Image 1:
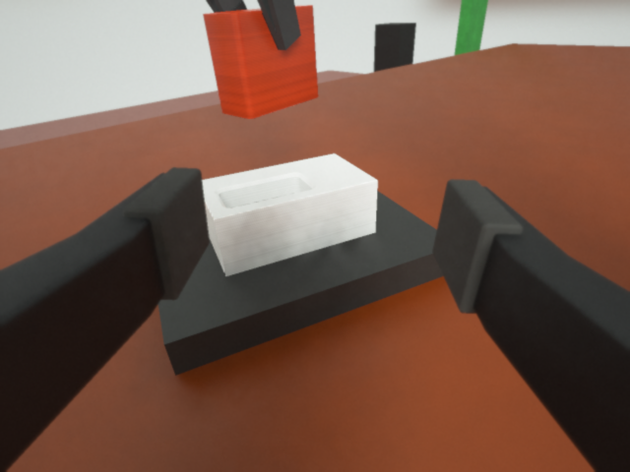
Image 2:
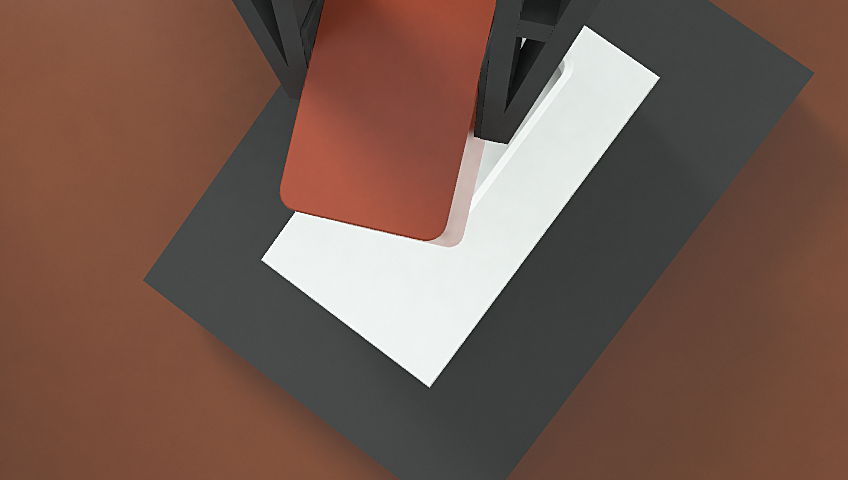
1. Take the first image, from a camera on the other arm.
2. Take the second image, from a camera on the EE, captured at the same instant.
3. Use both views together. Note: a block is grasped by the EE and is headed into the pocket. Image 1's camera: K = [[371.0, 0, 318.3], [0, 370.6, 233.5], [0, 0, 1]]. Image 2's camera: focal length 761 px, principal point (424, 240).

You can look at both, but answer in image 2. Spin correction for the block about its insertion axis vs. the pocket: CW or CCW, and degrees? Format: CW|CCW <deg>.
CW 23

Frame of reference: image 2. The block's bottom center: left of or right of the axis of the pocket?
Left

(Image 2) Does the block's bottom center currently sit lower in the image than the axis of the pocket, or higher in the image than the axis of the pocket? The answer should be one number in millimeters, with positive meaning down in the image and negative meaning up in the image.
6.7

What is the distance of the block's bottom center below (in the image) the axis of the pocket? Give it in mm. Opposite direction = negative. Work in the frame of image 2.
6.7

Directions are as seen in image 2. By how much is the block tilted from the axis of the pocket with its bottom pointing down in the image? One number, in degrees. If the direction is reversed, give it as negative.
2

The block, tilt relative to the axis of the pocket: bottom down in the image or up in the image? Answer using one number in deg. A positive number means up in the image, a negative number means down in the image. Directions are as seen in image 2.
-2
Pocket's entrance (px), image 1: (265, 188)
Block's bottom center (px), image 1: (272, 104)
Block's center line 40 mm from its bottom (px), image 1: (260, 12)
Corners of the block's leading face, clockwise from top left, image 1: (219, 112), (289, 92), (320, 96), (250, 119)
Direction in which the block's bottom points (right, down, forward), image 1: [0.06, 0.84, 0.54]
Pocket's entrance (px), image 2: (470, 114)
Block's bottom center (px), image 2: (428, 113)
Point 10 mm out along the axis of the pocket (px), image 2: (468, 107)
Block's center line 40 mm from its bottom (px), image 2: (398, 54)
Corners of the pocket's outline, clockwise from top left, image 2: (489, 3), (571, 61), (451, 224), (372, 166)
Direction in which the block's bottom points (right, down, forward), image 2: [0.11, 0.03, 0.99]
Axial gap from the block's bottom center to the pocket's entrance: 44.3 mm
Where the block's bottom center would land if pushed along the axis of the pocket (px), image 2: (446, 142)
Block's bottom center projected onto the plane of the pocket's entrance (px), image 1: (280, 185)

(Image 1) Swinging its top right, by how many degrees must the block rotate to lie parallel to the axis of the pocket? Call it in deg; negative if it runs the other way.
1

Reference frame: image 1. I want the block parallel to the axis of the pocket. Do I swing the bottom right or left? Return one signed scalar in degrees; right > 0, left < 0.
-1
